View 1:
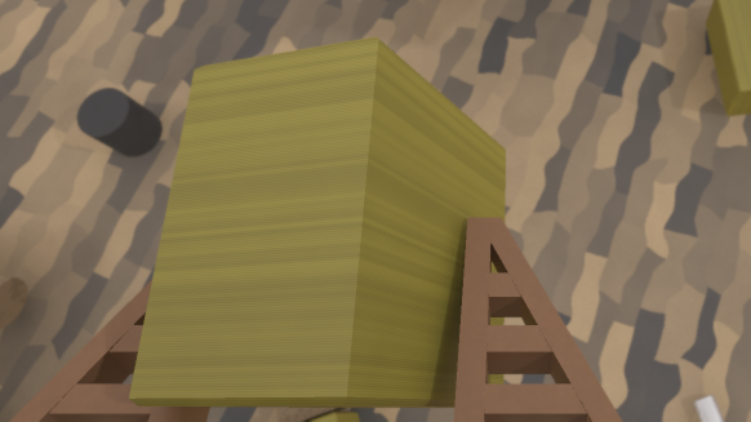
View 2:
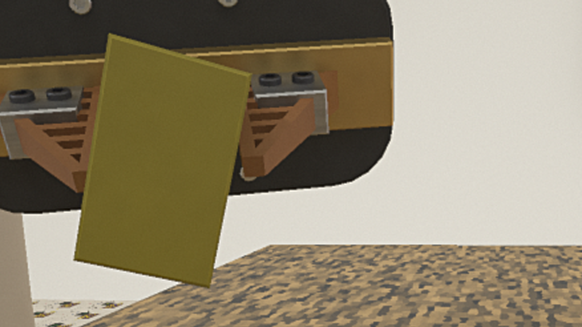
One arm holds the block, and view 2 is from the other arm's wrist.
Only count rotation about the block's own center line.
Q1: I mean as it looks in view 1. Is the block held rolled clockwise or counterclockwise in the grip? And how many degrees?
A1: 19.0° counterclockwise
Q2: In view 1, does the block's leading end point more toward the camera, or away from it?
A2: away
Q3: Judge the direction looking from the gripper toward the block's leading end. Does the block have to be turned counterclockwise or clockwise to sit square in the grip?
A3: clockwise
